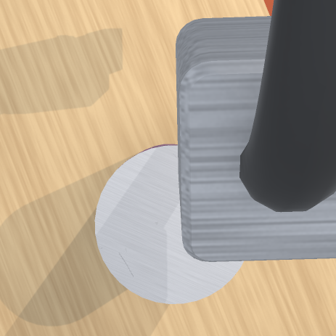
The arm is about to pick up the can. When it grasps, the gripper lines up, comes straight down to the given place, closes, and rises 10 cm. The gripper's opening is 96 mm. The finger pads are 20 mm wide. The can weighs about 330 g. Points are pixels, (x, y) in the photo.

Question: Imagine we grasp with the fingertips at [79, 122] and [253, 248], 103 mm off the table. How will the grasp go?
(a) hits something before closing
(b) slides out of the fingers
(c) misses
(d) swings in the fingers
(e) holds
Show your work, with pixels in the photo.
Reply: Way in: clear.
The fingers overlap it by 19 mm from their tips.
Width at the pads: 67 mm
Once gripped, the pads press on it about 5° from head-on.
Weight: about 330 g
Center of mass: [171, 208], 11 mm horizontally from the middle of where it's gripped
The pads can hold that.
Answer: e
